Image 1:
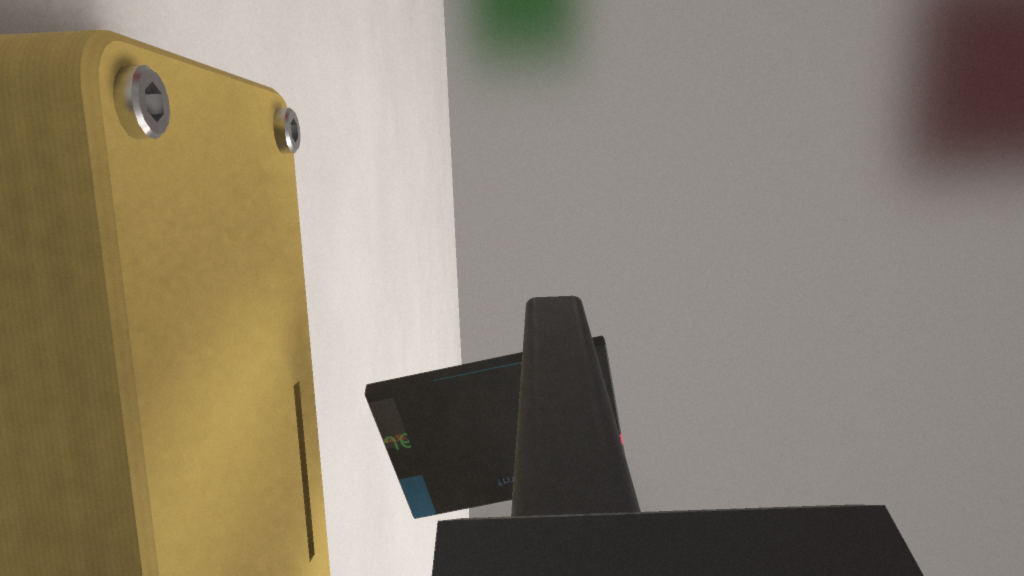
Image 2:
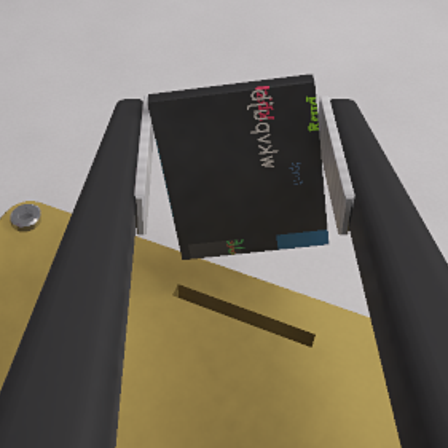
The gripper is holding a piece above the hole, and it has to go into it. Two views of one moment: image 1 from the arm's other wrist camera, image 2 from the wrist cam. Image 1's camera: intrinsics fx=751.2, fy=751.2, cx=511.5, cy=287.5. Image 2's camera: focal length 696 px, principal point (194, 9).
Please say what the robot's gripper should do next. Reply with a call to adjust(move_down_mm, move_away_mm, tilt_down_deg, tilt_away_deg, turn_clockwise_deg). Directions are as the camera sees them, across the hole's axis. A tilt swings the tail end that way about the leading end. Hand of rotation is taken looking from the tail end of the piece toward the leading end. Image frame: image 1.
adjust(1.8, -4.7, 9, 3, 23)
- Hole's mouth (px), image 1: (304, 472)
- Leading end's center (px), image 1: (390, 455)
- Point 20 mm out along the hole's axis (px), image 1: (454, 466)
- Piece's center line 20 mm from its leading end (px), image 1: (531, 426)
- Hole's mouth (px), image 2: (242, 314)
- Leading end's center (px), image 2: (254, 248)
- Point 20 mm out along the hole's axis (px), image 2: (246, 231)
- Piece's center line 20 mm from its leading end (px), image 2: (240, 152)
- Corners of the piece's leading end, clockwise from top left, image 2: (182, 251), (327, 235), (329, 245), (182, 261)
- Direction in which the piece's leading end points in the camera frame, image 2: [0.15, 0.88, 0.46]
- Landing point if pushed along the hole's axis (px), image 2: (251, 290)
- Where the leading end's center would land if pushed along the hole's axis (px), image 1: (315, 458)
